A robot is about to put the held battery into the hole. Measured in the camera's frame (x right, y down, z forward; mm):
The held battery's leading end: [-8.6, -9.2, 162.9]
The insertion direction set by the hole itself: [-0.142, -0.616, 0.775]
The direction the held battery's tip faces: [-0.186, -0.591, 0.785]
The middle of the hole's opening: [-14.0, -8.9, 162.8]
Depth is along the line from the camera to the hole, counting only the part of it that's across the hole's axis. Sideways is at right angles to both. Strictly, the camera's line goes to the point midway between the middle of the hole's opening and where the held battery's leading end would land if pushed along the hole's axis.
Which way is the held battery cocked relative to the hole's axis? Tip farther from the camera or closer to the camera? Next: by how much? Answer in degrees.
1.3° farther

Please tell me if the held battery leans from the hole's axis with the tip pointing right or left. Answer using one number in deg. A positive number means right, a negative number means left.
-2.7

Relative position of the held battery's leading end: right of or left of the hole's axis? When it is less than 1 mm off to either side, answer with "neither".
right
